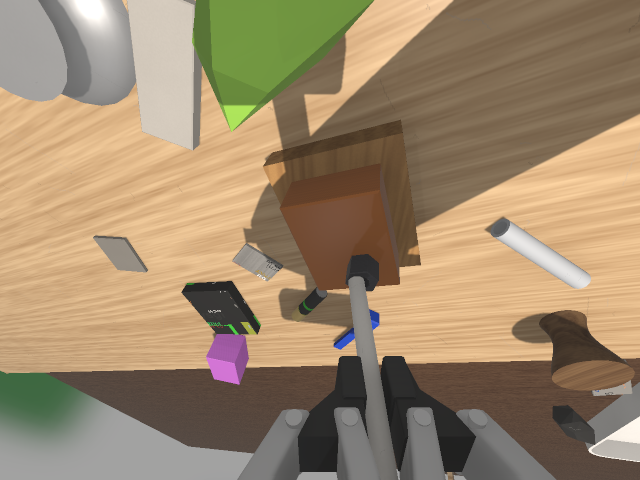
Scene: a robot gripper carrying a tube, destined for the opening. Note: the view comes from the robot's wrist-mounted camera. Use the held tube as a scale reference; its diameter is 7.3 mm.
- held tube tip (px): (356, 281)
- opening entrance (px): (361, 282)
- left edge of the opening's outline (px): (353, 282)
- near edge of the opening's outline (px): (362, 277)
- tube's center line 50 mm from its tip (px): (373, 397)
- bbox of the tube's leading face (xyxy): [348, 276, 364, 286]
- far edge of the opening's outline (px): (361, 288)
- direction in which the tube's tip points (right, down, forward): [-0.02, -0.67, 0.74]
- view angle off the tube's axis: 51°
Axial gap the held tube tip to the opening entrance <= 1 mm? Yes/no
yes
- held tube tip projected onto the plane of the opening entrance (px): (356, 280)
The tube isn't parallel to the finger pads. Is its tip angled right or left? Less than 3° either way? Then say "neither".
neither
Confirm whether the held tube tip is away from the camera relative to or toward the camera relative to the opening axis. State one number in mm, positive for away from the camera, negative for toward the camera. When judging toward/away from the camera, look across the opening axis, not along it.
-1.6
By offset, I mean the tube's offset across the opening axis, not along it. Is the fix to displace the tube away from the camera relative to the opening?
Yes
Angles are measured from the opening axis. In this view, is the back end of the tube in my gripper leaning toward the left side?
No
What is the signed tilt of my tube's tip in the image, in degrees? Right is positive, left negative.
-11°
